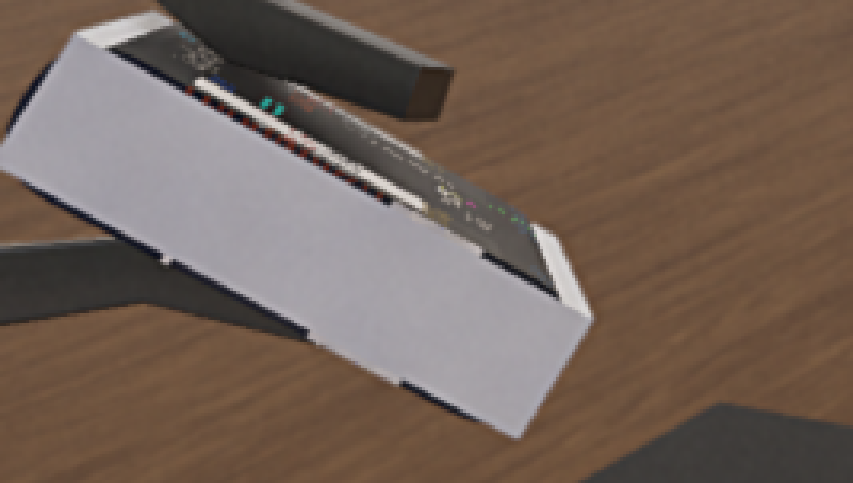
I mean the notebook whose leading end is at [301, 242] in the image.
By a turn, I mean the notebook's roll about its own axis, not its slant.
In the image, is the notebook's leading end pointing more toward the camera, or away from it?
Toward
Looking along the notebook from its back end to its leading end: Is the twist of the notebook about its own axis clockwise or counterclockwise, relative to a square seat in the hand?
Counterclockwise
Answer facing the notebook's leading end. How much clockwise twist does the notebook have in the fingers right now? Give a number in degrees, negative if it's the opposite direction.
13
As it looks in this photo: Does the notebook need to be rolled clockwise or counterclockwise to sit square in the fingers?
Counterclockwise
